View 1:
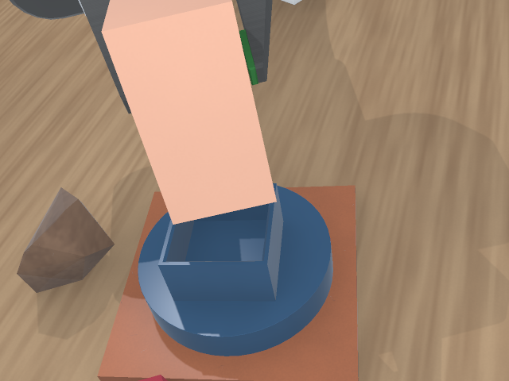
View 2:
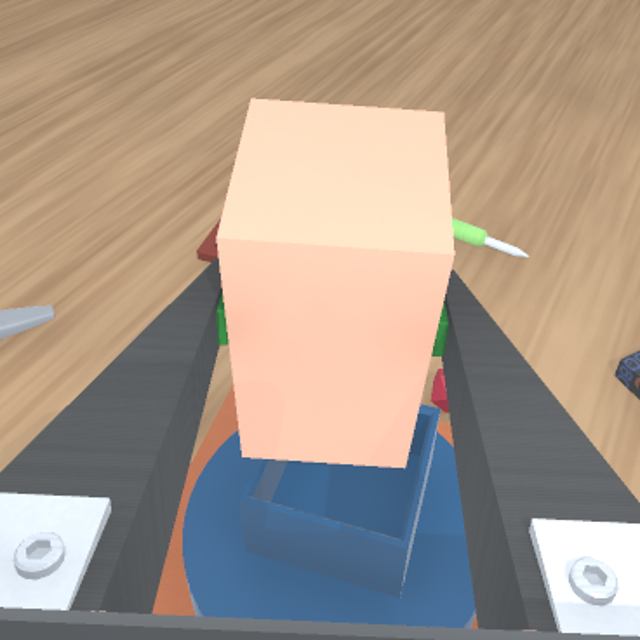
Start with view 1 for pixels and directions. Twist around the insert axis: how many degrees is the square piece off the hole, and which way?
14°, counterclockwise
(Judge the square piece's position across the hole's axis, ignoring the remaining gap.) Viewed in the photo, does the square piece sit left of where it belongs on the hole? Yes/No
No
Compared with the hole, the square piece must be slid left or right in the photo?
Left
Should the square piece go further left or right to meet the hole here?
left
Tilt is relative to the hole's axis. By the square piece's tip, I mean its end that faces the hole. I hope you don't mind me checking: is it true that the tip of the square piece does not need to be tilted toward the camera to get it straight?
Yes
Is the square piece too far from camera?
No
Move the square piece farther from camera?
Yes
